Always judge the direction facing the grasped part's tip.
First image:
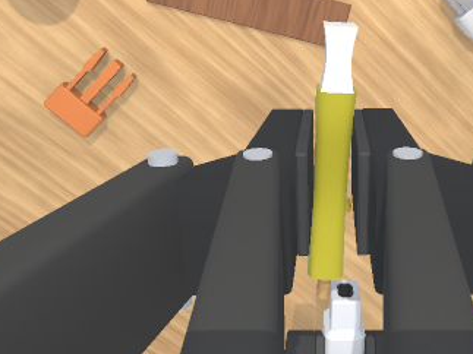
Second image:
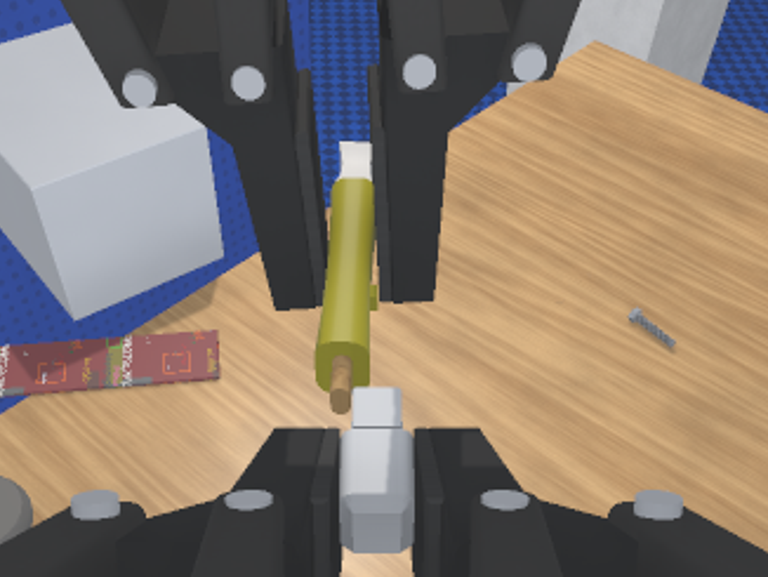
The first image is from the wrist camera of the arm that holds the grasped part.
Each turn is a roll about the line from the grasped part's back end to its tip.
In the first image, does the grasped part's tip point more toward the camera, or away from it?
Away
